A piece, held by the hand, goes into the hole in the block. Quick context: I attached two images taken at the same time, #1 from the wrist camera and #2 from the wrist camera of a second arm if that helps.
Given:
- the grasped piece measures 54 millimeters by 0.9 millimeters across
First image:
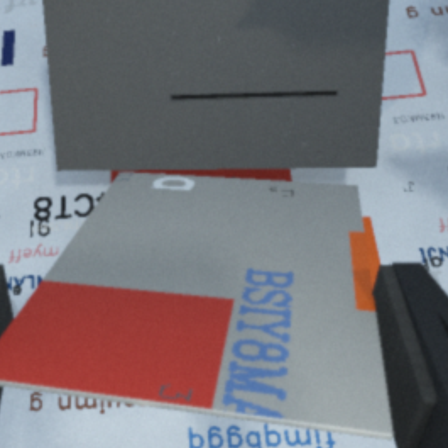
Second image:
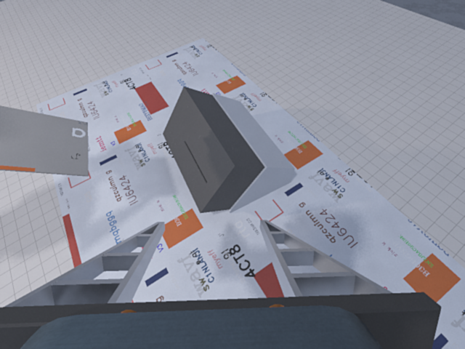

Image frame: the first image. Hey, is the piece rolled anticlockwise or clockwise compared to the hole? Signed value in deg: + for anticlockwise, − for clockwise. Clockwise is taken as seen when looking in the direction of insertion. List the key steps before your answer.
Across its leading end, its midline runs from (125, 173) to (350, 186)
Matched to the hole, that would run from (126, 176) to (351, 183)
So it's rolled about 2° clockwise
Answer: -2
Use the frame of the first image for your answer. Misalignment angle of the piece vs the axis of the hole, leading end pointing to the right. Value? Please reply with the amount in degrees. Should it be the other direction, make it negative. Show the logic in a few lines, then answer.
Leading end at (234, 179)
50 mm back along its center line: (204, 278)
If it were straight, that would be at (239, 277)
The difference has a component of 34.7 px to the left
At about 5.98 px/mm, that's 34.7 / 5.98 = 5.8 mm
Its tail end leans asin(5.8 / 50) = 7° that way, so its leading end points to the right
Answer: 7
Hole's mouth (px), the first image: (252, 95)
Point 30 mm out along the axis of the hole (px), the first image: (256, 118)
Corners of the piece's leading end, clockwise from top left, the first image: (125, 171), (351, 184), (350, 188), (126, 175)
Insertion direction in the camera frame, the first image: [0.15, -0.36, 0.92]
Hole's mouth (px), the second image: (194, 160)
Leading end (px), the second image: (88, 147)
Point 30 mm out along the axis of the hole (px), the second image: (164, 159)
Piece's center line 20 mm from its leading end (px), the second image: (52, 142)
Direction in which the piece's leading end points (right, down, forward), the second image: [0.79, 0.09, 0.61]
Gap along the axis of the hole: 85.3 mm
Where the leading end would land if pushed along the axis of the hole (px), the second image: (191, 154)
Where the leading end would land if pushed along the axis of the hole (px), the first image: (229, 96)
